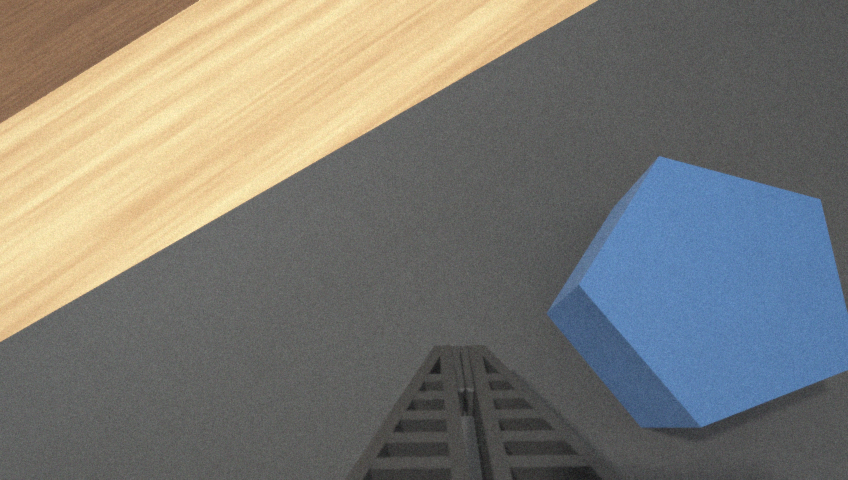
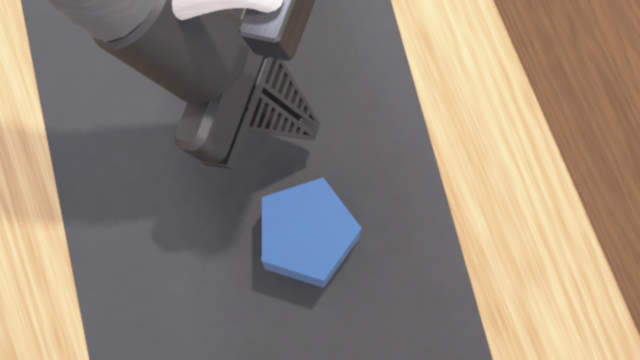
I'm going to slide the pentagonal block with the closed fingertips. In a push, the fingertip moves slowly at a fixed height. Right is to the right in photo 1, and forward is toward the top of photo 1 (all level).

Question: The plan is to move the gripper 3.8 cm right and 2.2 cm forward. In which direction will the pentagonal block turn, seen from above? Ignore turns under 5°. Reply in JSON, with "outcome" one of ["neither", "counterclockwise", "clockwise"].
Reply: {"outcome": "clockwise"}
